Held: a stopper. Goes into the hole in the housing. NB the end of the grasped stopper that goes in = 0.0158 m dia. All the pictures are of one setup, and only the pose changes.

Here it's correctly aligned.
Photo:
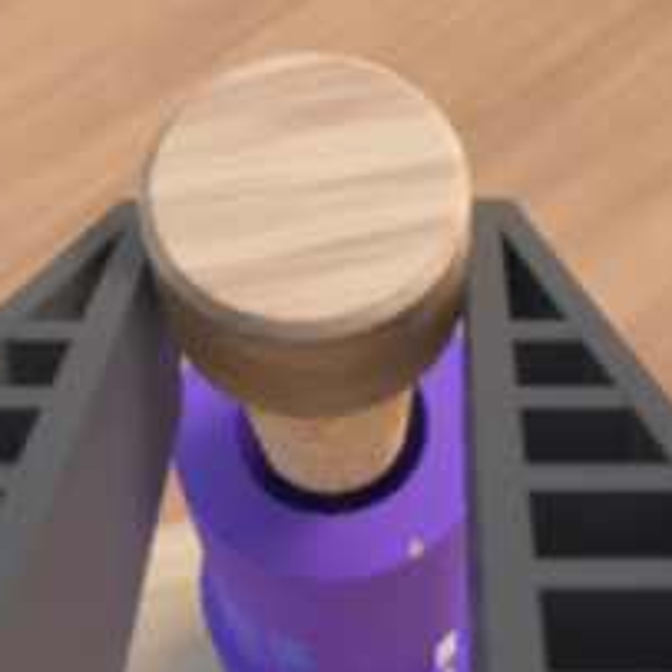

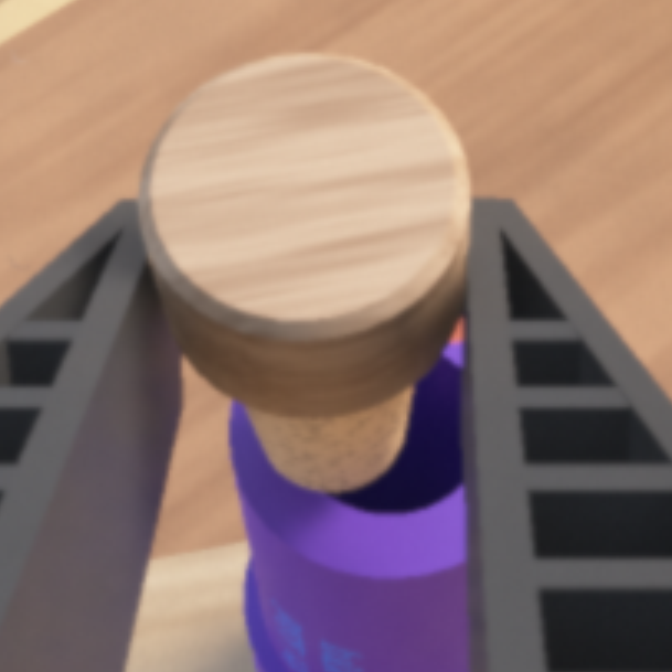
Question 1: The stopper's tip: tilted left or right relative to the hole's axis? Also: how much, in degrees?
1 degree right
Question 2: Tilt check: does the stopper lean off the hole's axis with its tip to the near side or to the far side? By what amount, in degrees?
2 degrees to the far side
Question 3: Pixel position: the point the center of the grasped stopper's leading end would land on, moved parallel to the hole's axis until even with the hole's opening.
[332, 426]

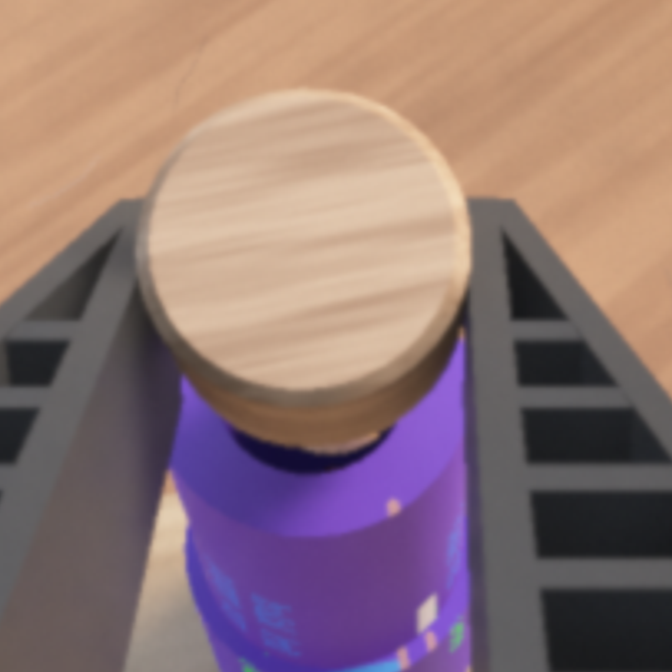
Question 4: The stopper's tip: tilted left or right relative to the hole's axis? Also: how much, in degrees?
1 degree right
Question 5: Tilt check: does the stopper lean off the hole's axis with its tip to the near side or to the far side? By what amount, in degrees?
11 degrees to the far side
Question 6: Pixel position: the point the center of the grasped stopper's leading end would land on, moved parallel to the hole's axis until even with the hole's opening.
[332, 388]

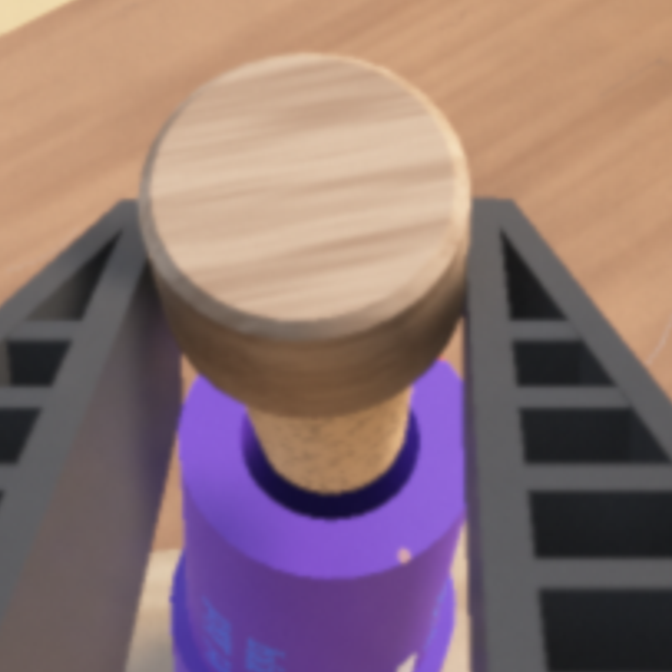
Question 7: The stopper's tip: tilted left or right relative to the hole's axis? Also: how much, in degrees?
5 degrees right
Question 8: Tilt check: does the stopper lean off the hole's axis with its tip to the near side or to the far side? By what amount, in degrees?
4 degrees to the far side
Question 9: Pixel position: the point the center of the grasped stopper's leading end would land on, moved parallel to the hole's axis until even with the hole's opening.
[326, 481]

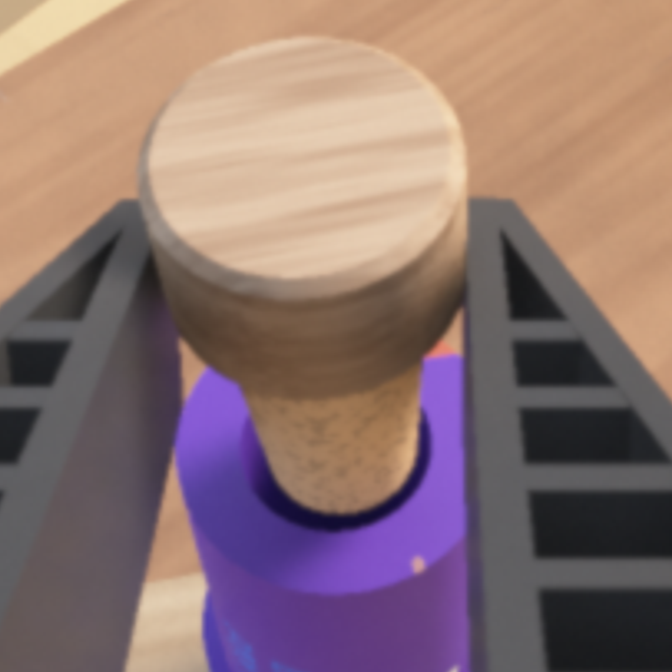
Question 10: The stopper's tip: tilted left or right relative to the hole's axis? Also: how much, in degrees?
2 degrees right
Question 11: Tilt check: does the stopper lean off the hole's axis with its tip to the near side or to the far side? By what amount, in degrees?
3 degrees to the near side
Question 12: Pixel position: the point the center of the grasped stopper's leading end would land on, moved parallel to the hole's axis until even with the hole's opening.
[343, 460]

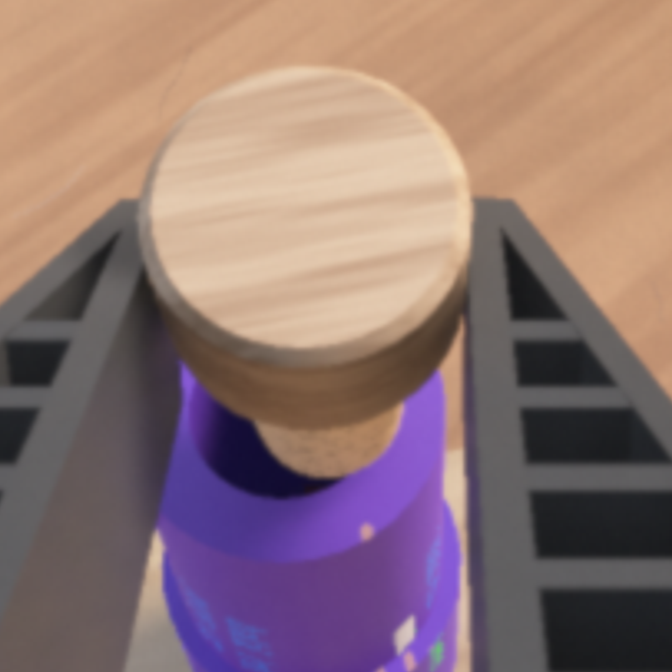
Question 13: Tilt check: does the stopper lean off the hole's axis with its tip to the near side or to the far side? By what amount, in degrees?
4 degrees to the far side
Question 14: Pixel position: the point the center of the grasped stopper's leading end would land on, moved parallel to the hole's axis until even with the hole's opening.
[329, 410]

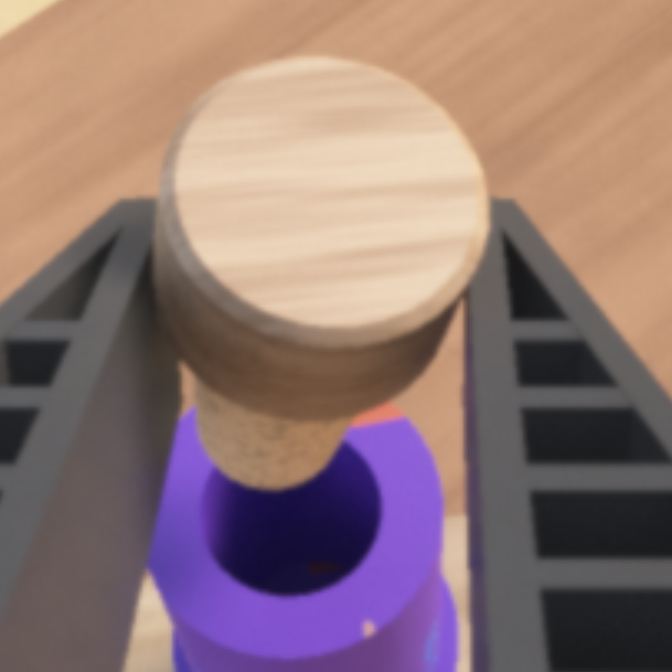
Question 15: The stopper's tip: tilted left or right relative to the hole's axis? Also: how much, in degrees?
10 degrees left
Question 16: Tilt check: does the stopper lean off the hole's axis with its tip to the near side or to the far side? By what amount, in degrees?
3 degrees to the far side
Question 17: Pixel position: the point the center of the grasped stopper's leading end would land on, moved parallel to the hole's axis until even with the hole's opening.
[279, 474]

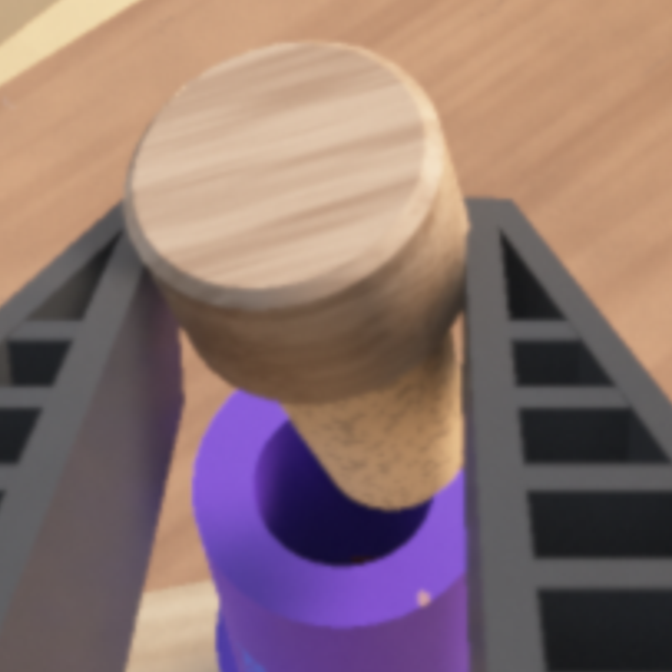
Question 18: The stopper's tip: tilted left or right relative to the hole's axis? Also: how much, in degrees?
10 degrees right
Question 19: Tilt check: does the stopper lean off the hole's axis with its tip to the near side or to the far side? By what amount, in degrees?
4 degrees to the near side
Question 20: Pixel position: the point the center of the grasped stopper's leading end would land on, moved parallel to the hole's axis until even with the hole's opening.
[399, 498]
